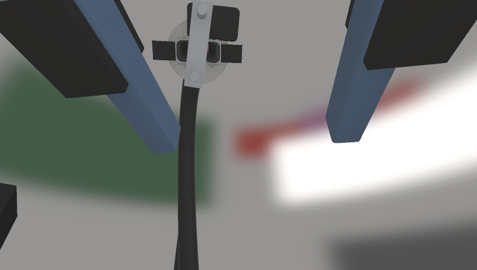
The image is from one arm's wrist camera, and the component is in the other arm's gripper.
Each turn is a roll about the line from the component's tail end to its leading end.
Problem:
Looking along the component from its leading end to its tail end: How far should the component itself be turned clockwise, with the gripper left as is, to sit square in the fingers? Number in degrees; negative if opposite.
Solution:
-8
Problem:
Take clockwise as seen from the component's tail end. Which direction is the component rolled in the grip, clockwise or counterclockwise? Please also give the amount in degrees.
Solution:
Counterclockwise, 8°
